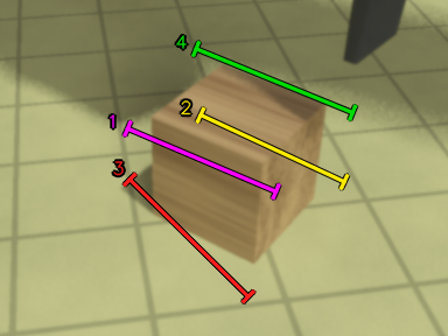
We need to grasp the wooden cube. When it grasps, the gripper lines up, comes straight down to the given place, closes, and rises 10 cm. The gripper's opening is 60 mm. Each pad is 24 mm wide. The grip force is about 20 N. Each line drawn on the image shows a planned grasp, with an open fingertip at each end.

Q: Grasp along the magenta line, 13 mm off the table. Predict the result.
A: A finger hits the wooden cube on the way in.
